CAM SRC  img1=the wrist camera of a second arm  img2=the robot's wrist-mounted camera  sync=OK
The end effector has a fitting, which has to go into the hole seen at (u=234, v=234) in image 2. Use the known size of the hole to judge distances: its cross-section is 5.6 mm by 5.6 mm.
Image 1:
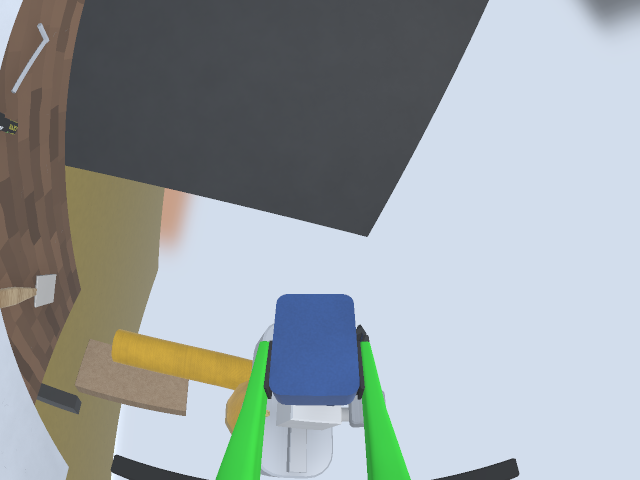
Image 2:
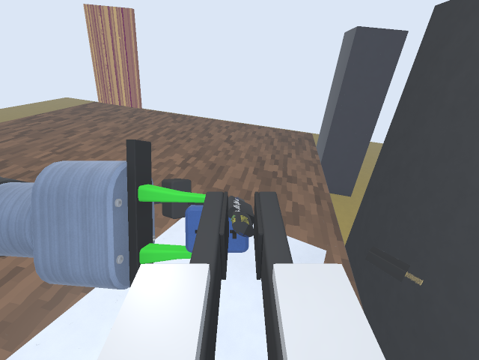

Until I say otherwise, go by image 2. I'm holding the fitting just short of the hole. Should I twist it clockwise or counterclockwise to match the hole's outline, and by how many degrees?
Counterclockwise, 27 degrees.
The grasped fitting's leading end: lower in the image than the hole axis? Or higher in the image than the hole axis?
higher
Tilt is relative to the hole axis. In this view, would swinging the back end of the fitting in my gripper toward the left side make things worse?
No
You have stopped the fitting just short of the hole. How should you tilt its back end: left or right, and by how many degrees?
Left, 2°
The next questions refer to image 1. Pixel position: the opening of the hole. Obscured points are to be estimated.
(309, 334)
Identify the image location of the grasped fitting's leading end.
(358, 331)
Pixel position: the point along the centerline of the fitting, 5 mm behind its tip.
(357, 336)
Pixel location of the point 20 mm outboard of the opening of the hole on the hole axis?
(311, 353)
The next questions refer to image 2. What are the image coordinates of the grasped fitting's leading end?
(238, 202)
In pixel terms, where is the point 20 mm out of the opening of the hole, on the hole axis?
(233, 246)
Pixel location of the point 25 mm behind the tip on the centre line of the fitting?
(240, 211)
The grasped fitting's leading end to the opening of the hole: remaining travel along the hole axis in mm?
2.5 mm
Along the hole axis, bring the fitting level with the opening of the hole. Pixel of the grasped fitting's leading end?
(238, 201)
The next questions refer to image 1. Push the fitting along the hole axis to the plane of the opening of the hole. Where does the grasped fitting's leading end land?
(359, 328)
